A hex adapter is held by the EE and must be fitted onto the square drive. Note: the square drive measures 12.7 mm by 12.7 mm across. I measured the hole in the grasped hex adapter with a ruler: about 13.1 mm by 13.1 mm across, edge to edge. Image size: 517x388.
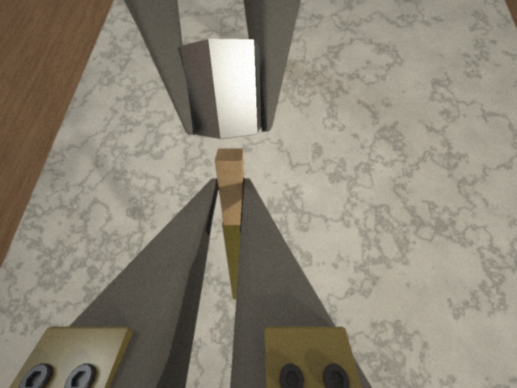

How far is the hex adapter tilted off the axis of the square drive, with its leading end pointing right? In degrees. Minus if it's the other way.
1.2
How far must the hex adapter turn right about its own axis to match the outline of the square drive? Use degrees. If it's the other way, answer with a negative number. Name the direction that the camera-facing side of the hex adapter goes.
8.0
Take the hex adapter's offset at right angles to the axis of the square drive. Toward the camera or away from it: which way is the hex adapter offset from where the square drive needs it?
Toward
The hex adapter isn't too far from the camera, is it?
No, it isn't.
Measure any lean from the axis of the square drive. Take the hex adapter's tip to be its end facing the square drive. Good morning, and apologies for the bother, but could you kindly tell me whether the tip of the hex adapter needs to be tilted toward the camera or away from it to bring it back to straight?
Away
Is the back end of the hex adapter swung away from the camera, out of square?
Yes
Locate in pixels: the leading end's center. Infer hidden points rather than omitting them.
[230, 131]
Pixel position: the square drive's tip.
[229, 154]
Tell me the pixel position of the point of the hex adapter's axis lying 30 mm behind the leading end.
[222, 47]
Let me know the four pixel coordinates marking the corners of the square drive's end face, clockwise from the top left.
[218, 148], [243, 148], [241, 160], [214, 160]
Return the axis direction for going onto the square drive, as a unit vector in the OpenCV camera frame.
[0.00, 0.79, 0.62]
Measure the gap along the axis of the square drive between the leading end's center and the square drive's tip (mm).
13.1 mm
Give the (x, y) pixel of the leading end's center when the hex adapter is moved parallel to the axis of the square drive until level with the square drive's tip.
[232, 158]
